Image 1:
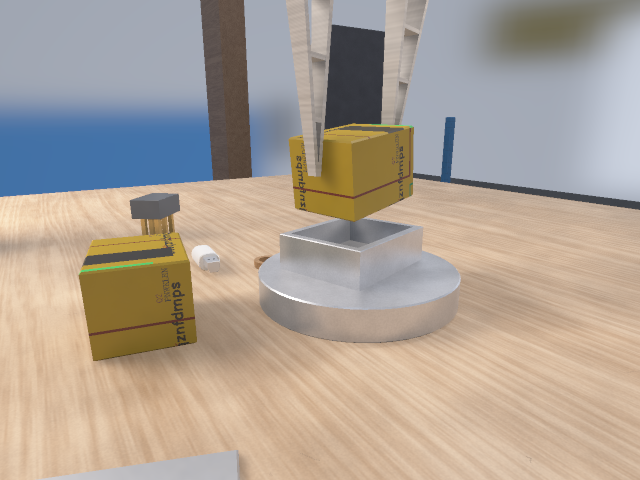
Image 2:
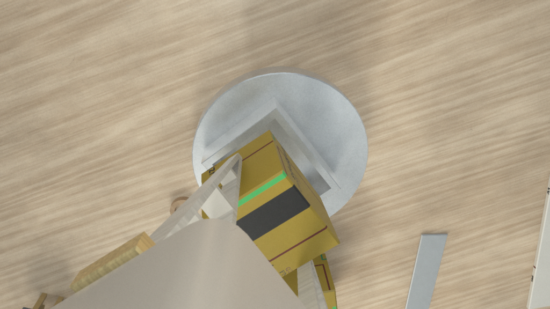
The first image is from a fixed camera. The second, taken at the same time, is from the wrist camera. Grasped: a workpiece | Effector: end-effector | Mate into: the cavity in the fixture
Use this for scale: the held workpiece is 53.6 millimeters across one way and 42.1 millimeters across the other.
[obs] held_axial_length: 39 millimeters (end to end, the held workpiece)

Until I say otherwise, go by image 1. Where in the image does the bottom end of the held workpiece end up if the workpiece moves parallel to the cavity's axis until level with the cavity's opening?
(354, 227)

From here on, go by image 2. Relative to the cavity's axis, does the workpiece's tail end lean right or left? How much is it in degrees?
5° right

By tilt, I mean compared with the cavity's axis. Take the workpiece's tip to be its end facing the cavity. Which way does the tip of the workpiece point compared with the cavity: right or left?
Left

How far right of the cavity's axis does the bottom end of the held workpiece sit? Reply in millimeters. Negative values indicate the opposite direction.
-5.9

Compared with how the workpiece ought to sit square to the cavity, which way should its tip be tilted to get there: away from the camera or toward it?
Away from the camera

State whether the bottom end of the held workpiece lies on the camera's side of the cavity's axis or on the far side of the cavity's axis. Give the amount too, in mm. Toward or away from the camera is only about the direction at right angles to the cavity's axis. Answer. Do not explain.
3.1 mm to the camera's side

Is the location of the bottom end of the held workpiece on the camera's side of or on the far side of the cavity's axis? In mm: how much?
3.1 mm to the camera's side

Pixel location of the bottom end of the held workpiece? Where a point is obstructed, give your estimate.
(263, 185)

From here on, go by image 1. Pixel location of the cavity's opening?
(353, 230)

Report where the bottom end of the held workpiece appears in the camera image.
(354, 202)

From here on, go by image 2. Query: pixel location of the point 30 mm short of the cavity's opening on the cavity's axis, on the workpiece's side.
(277, 204)

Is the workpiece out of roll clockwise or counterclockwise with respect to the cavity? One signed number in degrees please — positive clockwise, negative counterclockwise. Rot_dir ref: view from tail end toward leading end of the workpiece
4

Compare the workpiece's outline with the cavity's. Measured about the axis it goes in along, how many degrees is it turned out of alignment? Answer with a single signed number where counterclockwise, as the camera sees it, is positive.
-4 degrees

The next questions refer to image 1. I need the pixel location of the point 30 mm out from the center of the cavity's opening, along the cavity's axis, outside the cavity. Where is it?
(354, 176)

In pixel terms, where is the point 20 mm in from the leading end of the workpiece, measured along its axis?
(353, 167)

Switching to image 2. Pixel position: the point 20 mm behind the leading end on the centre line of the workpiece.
(268, 207)

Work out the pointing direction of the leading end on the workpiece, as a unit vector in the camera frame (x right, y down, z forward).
[-0.16, -0.50, 0.85]

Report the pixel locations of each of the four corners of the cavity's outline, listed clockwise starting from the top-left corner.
(211, 164), (275, 118), (331, 188), (271, 227)

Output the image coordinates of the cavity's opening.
(273, 176)

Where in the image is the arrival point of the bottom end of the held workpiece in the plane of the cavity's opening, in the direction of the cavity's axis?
(262, 173)

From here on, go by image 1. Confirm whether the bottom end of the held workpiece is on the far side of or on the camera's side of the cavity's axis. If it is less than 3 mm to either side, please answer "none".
far side

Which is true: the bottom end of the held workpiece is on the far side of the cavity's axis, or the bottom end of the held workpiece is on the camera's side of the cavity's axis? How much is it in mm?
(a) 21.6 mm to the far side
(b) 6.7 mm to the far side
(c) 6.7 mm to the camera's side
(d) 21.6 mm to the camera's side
b

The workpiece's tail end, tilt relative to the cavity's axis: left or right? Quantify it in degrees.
3° left

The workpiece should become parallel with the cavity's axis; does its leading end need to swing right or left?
left

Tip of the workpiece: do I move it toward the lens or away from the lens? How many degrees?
Toward the lens, 7°

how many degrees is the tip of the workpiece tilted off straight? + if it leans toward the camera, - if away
-7°
